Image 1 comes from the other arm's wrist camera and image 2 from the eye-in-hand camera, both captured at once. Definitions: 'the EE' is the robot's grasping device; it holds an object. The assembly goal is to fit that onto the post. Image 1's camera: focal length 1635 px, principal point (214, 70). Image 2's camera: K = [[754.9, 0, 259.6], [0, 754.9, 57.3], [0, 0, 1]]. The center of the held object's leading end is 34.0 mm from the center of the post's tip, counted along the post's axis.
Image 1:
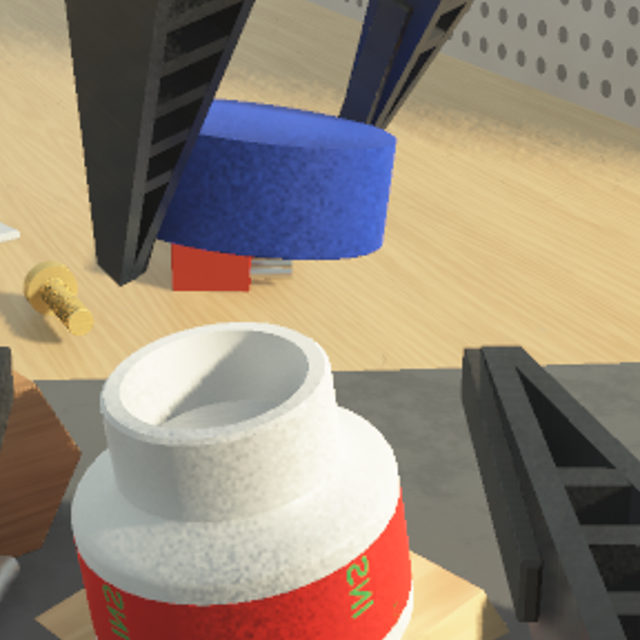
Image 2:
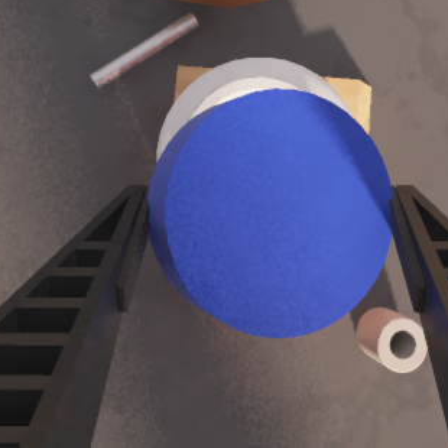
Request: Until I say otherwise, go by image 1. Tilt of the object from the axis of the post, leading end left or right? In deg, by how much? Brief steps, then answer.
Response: Leading end at (240, 224)
10 mm back along its center line: (248, 166)
If it were straight, that would be at (232, 170)
The difference has a component of 16.9 px right
At about 5.95 px/mm, that's 16.9 / 5.95 = 2.8 mm
Its back end leans asin(2.8 / 10) = 16° that way, so its leading end points left
Answer: left, 16°
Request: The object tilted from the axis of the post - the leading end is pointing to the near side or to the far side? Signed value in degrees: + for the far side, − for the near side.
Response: -12
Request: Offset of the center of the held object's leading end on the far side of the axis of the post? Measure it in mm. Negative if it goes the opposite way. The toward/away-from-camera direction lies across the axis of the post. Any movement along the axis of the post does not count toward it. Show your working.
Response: Leading end at (240, 224), post at (214, 377)
Gap along the axis ≈ 34.0 mm
Pushed straight on, it lands at (269, 399)
Its miss has a component of 31.4 px to the near side
Scale that way ≈ 2.82 px/mm
Offset = 31.4 / 2.82 = 11.1 mm
Answer: -11.1
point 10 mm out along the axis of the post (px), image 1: (205, 328)
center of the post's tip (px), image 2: (258, 152)
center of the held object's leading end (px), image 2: (255, 207)
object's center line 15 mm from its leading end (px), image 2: (280, 209)
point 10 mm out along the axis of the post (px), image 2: (257, 149)
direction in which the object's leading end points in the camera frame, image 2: [-0.33, 0.16, 0.93]
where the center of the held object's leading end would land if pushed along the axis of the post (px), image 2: (258, 207)
